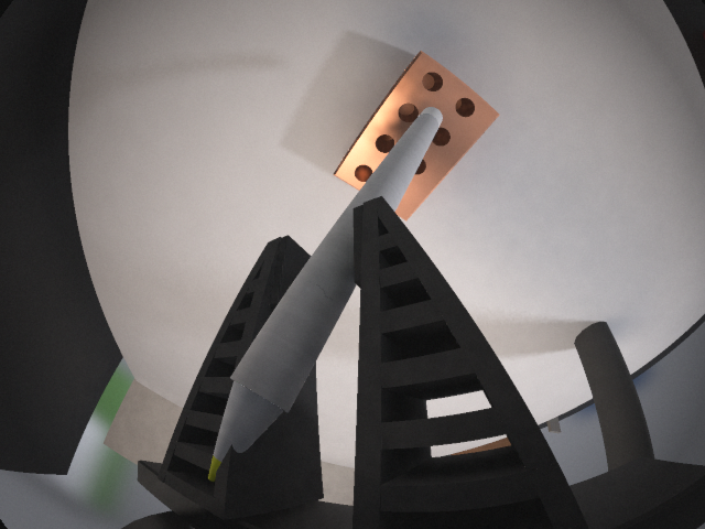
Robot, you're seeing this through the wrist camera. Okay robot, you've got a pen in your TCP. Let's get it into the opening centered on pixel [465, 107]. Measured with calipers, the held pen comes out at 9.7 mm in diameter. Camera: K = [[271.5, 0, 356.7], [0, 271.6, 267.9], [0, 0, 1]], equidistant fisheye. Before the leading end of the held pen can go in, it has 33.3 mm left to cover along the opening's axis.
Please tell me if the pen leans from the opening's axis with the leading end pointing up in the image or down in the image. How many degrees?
up, 10°

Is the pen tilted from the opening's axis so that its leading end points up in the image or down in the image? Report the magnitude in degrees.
up, 10°

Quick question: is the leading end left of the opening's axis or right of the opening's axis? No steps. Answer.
left

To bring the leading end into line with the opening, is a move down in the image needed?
no

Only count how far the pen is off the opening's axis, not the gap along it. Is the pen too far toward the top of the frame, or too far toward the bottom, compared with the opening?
Too far toward the bottom

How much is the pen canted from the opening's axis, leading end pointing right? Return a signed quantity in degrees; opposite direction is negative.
16

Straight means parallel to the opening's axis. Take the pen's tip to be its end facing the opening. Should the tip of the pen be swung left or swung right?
It should be swung left.

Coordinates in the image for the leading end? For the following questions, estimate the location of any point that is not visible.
(432, 116)

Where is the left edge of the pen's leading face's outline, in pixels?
(424, 114)

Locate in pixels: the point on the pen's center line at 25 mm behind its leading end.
(421, 133)

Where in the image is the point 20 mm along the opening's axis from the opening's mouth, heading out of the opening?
(474, 111)

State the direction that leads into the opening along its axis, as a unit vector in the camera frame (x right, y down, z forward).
[0.12, -0.63, 0.76]

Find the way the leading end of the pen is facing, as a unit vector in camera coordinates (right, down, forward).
[0.39, -0.71, 0.59]

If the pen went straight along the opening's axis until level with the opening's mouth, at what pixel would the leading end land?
(424, 109)
